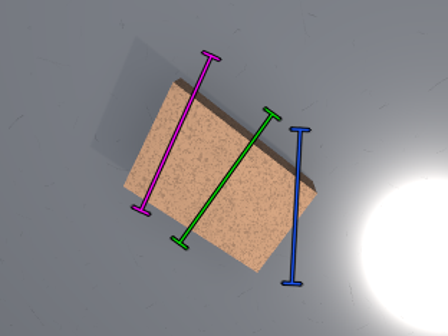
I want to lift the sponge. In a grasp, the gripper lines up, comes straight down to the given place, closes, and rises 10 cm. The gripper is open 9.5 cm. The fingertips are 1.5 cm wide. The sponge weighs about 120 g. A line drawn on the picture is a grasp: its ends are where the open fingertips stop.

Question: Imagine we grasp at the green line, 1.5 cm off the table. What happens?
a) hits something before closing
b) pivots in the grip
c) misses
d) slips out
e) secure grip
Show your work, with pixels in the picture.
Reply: Open fingertips: (179, 242) and (272, 114)
Way in: clear.
The fingers overlap it by 1.1 cm from their tips.
Width at the pads: 6.2 cm
Once gripped, the pads press on it head-on.
Weight: about 120 g
Center of mass: (222, 183), 0.0 cm horizontally from the middle of where it's gripped
The pads can hold that.
Answer: e
